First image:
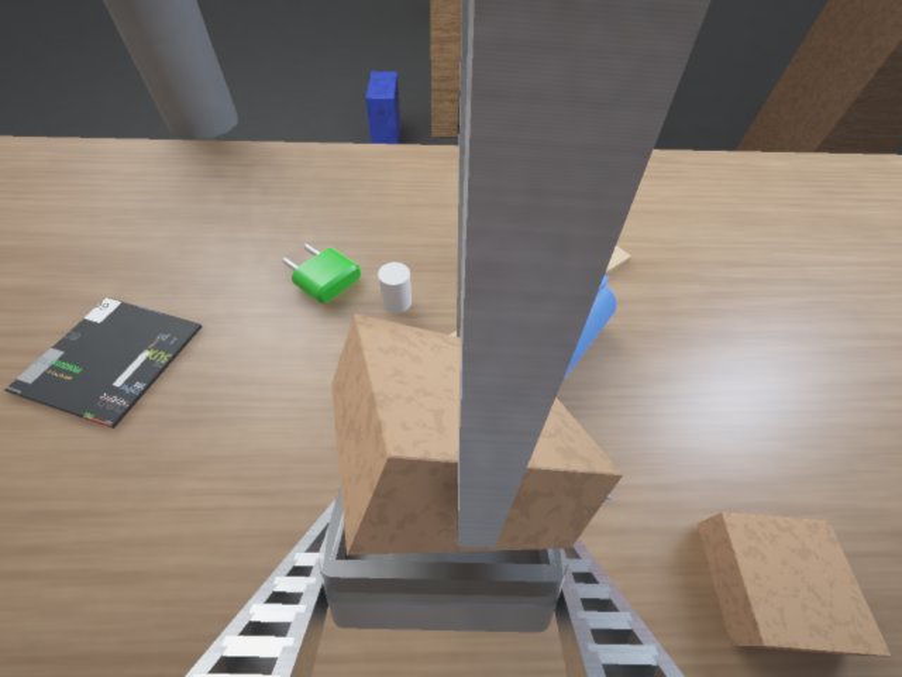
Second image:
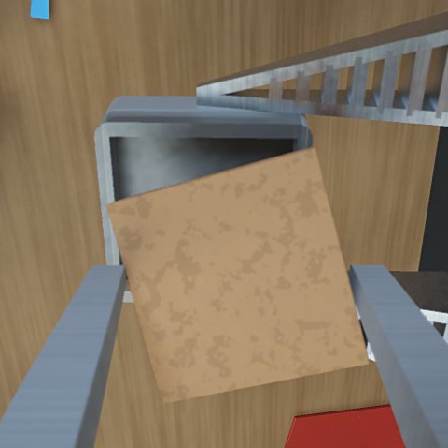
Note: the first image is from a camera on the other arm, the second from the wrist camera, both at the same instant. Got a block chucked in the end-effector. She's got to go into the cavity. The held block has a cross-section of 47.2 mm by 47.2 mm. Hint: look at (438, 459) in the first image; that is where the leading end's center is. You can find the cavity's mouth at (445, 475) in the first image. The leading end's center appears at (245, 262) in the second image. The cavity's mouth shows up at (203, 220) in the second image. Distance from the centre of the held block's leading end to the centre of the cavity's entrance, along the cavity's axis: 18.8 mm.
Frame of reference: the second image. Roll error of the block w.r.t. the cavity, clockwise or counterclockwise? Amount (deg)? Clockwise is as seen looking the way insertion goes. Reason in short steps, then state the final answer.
Across its leading end, its midline runs from (157, 283) to (338, 240)
Matched to the cavity, that would run from (154, 256) to (340, 269)
So it's rolled about 17° counterclockwise
=> 17° counterclockwise

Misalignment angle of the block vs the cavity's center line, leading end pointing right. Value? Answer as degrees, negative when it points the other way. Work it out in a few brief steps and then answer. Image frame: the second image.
Leading end at (245, 262)
20 mm back along its center line: (235, 281)
If it were straight, that would be at (247, 311)
The difference has a component of 12.4 px left
At about 4.54 px/mm, that's 12.4 / 4.54 = 2.7 mm
Its rear end leans asin(2.7 / 20) = 8° that way, so its leading end points right
=> +8

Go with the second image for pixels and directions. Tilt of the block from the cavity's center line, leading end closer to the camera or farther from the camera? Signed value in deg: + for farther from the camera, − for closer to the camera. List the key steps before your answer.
If it were straight, the block would be seen about 33° from end-on
It's seen about 13° from end-on
Its rear end leans 33 - 13 = 20° closer to the camera, so its leading end points farther from the camera
=> +20

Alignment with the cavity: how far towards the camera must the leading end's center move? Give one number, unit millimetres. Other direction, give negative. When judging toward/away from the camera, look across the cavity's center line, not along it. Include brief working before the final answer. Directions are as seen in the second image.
The second image: leading end at (245, 262), cavity at (203, 220)
The first image: leading end at (438, 459), cavity at (445, 475)
Let g be the gap along the axis, d the offset away from the second image's camera, and s the offset to the right in the second image
s ≈ 11.2 mm
In the second image it looks 9.7 mm out along the axis: 0.48 g + 0.88 d - 0.06 s = 9.7
In the first image it looks 3.5 mm out along the axis: 0.65 g - 0.76 s = 3.5
Solving: g = 18.5 mm, d = 1.7 mm
=> +1.7

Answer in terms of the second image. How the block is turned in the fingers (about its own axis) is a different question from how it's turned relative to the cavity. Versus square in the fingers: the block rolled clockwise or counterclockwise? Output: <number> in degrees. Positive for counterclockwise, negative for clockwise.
+15
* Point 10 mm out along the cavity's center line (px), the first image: (445, 449)
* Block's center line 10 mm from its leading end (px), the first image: (455, 425)
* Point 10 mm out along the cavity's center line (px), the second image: (201, 238)
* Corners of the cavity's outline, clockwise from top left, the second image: (108, 136), (297, 138), (285, 294), (121, 291)
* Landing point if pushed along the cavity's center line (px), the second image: (243, 226)
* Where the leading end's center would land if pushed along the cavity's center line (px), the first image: (438, 510)
